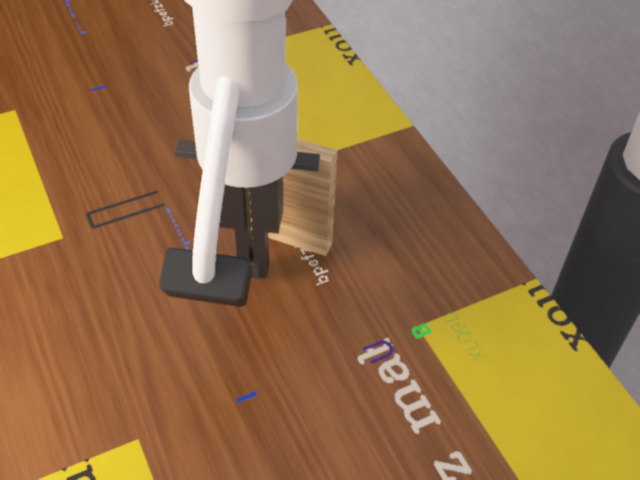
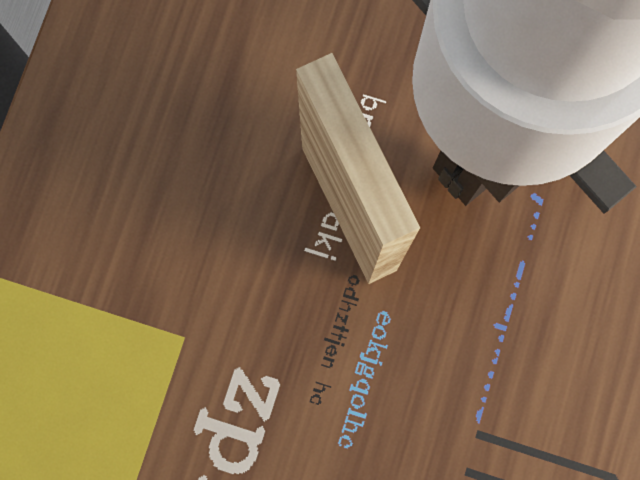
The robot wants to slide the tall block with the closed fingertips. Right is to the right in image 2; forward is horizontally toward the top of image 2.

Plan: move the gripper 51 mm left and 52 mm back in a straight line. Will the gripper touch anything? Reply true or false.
true
